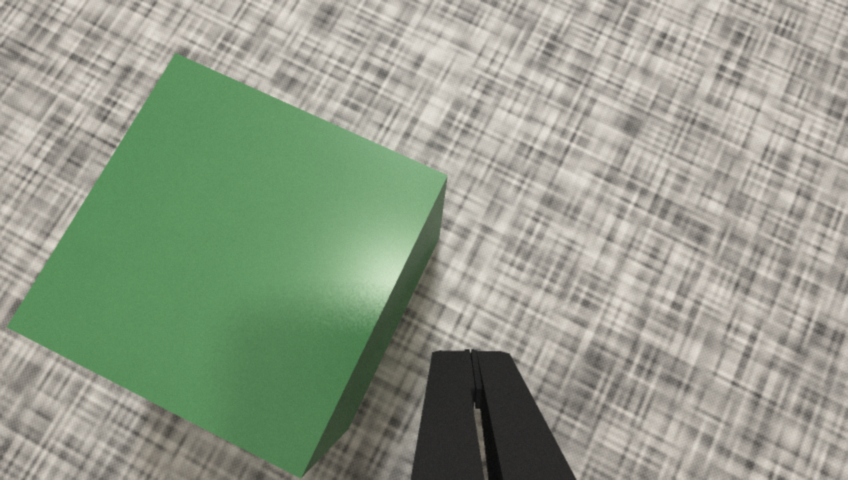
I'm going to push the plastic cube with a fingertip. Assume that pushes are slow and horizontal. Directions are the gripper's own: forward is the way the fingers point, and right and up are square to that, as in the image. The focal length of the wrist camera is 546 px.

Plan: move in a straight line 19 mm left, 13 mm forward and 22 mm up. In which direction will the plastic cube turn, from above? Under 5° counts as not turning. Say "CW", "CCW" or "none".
CCW
